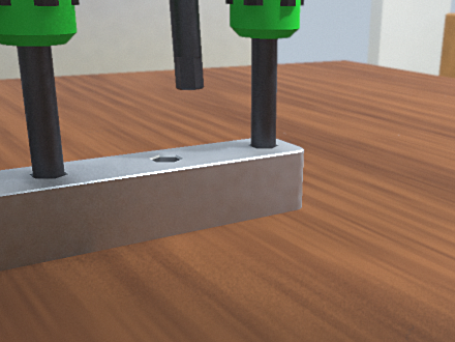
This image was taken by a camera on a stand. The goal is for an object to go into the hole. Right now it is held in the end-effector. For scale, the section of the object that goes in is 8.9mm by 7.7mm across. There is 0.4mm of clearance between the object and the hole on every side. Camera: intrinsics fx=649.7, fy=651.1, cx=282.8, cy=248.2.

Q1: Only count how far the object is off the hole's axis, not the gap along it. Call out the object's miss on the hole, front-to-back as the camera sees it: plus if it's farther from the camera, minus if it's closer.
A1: +2 mm
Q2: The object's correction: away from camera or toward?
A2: Toward the camera.
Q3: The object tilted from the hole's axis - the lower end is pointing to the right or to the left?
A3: right
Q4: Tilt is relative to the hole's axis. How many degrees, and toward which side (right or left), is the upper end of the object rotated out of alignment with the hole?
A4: 2° to the left
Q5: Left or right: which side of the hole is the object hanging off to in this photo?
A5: right
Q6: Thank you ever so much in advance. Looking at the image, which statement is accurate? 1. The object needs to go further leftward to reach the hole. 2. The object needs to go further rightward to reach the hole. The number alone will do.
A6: 1
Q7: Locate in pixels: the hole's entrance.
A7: [166, 158]
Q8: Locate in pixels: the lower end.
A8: [190, 89]
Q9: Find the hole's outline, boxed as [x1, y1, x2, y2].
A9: [151, 155, 180, 161]
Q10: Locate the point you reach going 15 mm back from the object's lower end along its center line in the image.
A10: [186, 39]
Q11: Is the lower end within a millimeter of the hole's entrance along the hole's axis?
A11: no
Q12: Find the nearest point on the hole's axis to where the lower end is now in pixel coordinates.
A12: [163, 90]
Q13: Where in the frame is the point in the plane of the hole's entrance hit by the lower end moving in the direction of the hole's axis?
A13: [192, 156]
